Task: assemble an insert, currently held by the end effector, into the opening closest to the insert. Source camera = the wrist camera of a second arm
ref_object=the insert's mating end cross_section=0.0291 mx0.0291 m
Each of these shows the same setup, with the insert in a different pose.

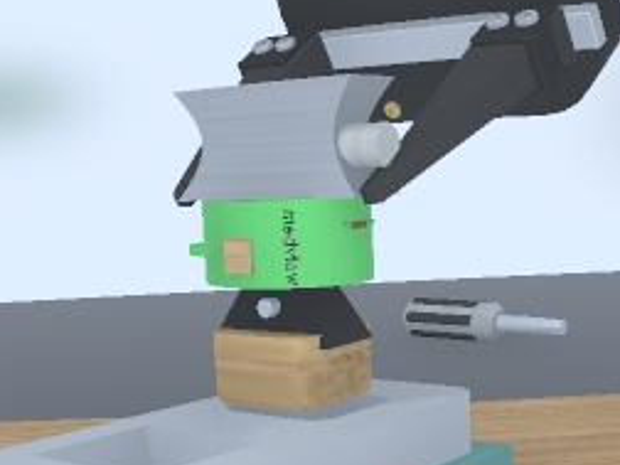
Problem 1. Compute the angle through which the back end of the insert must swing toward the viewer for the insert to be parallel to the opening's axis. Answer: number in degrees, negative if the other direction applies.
-1
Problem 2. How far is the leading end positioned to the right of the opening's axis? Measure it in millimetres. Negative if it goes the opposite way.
-3

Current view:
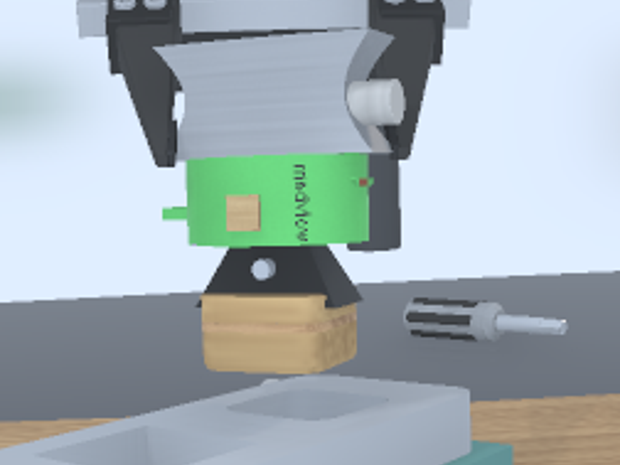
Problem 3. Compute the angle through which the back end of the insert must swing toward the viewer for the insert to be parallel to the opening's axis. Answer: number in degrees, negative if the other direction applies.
0
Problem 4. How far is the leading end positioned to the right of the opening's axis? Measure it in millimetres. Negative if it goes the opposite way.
-6
